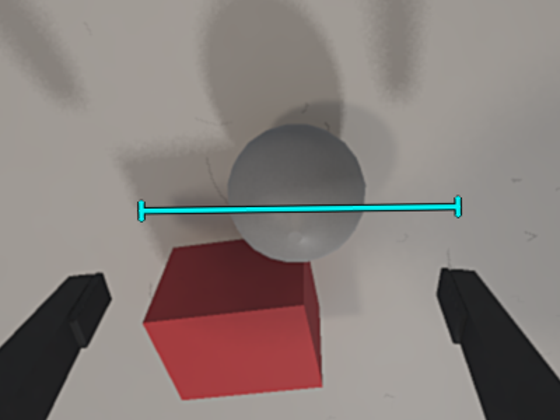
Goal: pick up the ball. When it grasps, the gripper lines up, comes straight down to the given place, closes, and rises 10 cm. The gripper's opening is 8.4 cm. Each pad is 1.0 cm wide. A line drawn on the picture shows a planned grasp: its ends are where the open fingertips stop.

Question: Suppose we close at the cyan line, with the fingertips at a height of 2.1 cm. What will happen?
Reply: It's held firmly, and lifts cleanly.
